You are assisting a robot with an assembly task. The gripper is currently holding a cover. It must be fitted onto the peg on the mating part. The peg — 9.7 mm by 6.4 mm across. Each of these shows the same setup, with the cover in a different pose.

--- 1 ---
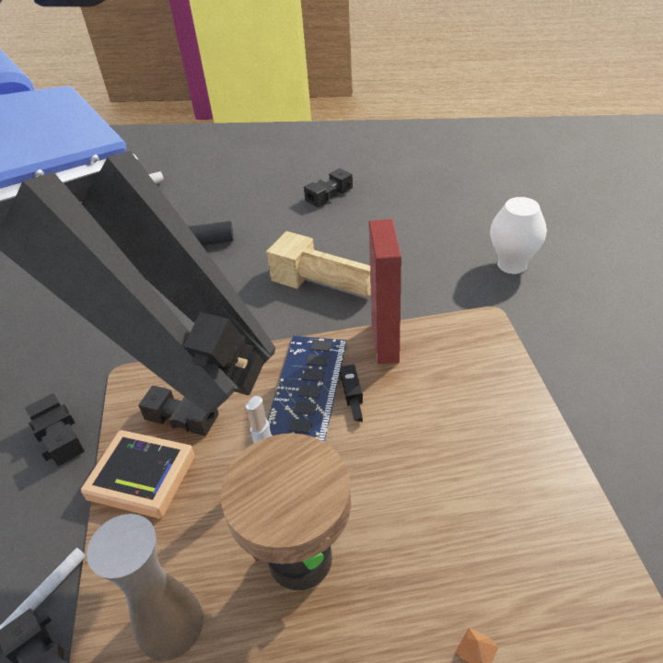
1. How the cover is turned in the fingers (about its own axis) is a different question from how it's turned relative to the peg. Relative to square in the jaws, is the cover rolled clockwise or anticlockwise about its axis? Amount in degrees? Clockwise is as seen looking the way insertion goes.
2.1° clockwise
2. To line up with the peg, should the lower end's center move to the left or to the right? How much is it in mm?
2 mm right
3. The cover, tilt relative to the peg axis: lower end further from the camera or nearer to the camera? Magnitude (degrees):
13.8° further
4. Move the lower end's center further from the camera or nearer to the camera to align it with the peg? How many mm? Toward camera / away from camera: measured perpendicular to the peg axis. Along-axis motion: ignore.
3 mm further
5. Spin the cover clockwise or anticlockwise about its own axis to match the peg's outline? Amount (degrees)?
8.8° clockwise
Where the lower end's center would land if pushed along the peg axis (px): (251, 406)
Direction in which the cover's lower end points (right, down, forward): [0.24, 0.47, 0.85]
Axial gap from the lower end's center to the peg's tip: 24 mm

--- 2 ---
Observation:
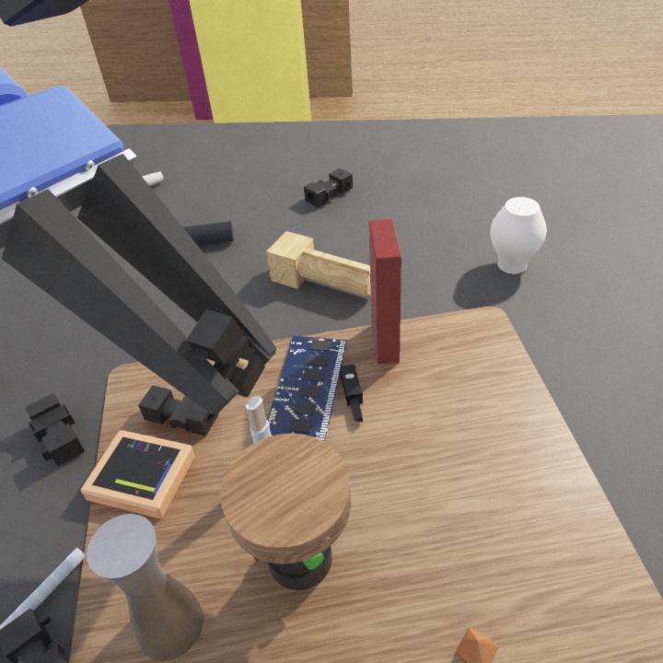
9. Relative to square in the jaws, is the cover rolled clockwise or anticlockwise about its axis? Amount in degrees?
0.9° clockwise
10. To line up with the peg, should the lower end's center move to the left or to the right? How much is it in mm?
2 mm right
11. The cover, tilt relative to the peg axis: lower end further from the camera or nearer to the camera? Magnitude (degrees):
9.3° further
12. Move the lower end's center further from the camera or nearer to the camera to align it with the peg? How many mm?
0 mm
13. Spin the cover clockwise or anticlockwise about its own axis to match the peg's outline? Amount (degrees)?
4.9° clockwise
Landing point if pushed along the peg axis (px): (250, 402)
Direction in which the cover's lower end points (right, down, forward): [0.23, 0.55, 0.81]
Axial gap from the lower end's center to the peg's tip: 20 mm

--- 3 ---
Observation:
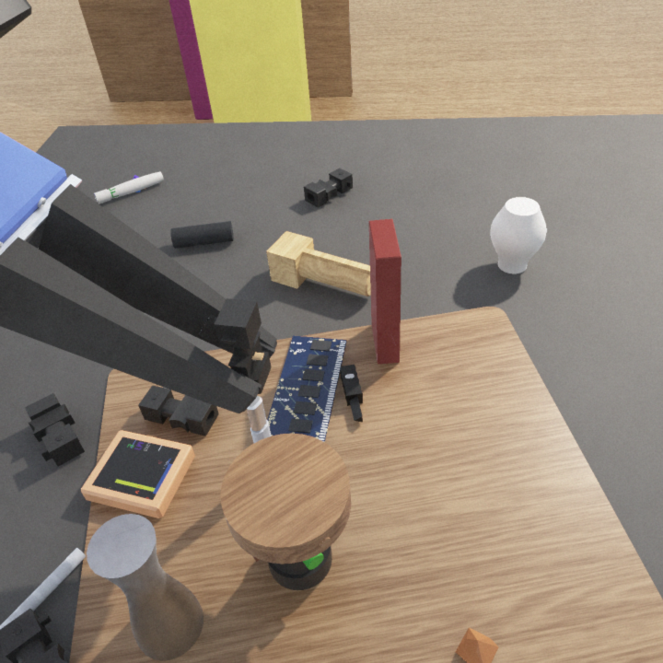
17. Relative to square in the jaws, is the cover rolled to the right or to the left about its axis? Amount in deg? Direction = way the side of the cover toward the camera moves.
0.0°
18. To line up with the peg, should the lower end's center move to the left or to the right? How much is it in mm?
2 mm left
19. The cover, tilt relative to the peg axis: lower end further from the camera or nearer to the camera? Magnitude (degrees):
0.3° further
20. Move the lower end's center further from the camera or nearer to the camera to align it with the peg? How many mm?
1 mm further
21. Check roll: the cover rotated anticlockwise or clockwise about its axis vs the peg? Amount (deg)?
20.5° anticlockwise
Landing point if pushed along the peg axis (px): (257, 402)
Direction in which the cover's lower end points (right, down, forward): [0.07, 0.72, 0.69]
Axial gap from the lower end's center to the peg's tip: 18 mm

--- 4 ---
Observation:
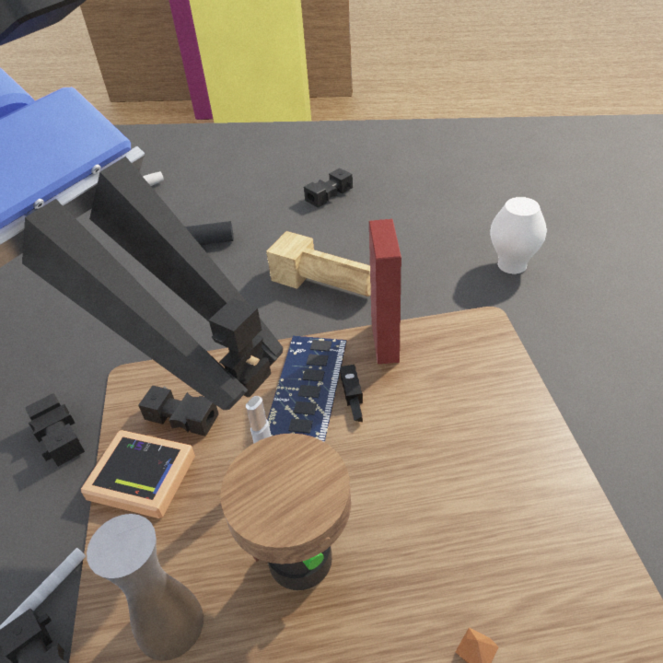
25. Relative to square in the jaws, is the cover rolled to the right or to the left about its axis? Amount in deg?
0.0°
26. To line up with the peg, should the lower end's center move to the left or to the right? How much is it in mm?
0 mm
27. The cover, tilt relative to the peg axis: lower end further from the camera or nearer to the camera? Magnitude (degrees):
0.0°
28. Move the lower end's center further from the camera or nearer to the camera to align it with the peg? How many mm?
0 mm
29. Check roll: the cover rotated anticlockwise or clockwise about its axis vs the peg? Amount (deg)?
0.0°
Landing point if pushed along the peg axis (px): (253, 401)
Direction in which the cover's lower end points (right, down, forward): [0.06, 0.73, 0.69]
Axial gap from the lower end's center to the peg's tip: 17 mm
